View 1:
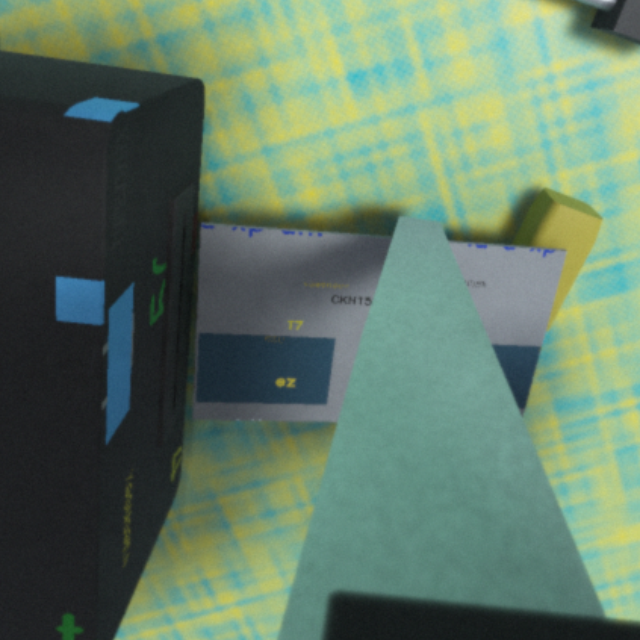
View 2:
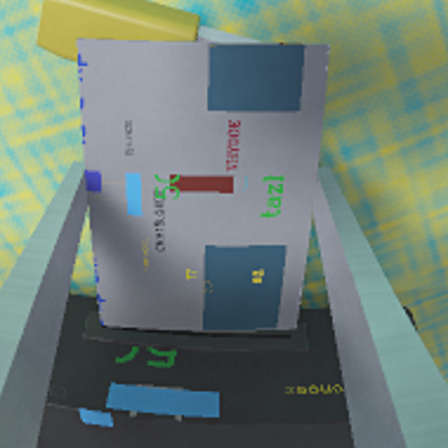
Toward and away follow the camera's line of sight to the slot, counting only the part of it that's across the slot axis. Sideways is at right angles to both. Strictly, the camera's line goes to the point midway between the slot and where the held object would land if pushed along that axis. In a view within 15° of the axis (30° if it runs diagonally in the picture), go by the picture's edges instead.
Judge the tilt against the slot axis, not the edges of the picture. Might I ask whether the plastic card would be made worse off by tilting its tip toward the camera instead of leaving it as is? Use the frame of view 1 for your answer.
Yes
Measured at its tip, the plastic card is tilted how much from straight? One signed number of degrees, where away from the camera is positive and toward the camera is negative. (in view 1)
-3.6°
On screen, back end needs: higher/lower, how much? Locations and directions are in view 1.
Lower, 3.4°
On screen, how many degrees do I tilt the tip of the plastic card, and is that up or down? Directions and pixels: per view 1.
3.4°, up
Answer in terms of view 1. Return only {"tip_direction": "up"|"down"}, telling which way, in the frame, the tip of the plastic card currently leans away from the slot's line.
{"tip_direction": "down"}
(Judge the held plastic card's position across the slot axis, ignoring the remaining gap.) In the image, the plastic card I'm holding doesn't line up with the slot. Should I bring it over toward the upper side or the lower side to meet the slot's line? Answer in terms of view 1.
upper
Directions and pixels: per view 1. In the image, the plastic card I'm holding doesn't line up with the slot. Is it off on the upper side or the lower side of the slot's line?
lower
